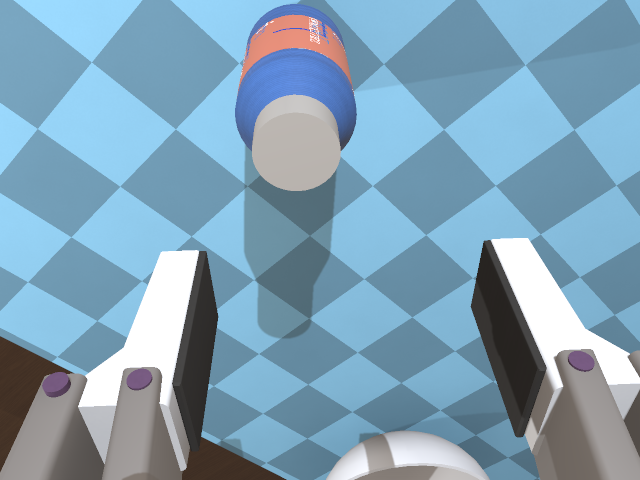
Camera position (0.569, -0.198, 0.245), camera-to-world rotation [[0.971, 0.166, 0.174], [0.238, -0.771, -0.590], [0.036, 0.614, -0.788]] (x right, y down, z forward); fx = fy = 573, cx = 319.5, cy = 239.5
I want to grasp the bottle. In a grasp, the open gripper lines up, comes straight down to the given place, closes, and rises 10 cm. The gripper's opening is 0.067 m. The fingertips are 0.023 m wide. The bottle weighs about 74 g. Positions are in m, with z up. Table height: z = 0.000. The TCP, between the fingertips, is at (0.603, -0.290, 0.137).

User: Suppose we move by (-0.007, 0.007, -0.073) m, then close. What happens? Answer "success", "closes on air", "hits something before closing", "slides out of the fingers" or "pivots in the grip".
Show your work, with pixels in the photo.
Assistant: Open fingertips: (219, 122) and (413, 116)
Their height above the table: 0.064 m
Way in: clear.
The fingers overlap it by 0.022 m from their tips.
Width at the pads: 0.036 m
Once gripped, the pads press on it about 35° from head-on.
Weight: about 74 g
Center of mass: (295, 90), 0.001 m horizontally from the middle of where it's gripped
The pads can hold that.
Answer: success

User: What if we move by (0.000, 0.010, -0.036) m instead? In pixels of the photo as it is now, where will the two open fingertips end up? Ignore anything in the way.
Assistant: (231, 176) and (458, 167)

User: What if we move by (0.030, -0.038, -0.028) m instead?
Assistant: (295, 324) and (492, 316)

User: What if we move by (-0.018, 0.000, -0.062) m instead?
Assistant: (179, 150) and (380, 143)

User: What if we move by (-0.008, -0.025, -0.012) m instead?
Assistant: (180, 313) and (407, 304)

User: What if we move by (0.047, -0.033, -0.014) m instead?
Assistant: (352, 353) and (560, 344)

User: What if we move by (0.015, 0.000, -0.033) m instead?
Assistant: (274, 217) and (494, 209)

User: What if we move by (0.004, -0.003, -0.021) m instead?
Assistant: (232, 246) and (465, 237)

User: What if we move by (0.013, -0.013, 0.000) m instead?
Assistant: (255, 327) and (501, 317)
